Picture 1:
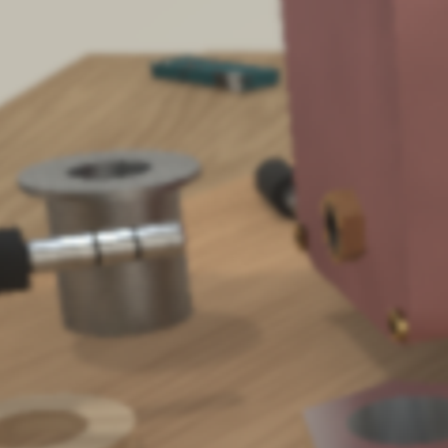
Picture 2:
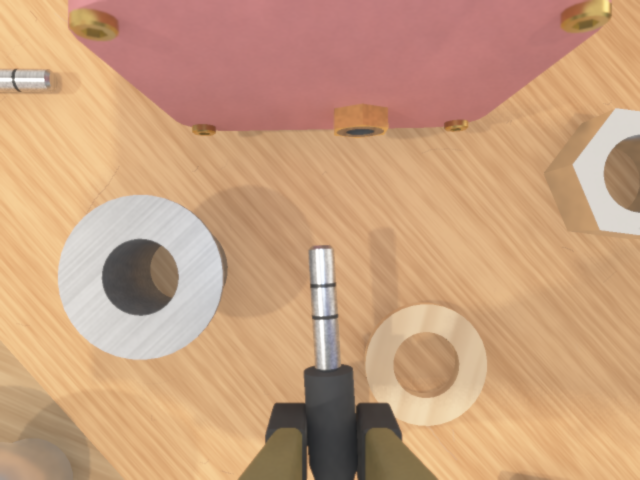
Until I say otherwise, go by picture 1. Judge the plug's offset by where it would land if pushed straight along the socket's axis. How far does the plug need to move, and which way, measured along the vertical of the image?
1.7 mm toward the bottom
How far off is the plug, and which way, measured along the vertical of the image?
1.7 mm toward the top
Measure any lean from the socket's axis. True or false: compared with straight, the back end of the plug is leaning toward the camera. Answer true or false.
true
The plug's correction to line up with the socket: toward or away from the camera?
Toward
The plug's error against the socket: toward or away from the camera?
Away
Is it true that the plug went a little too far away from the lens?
Yes
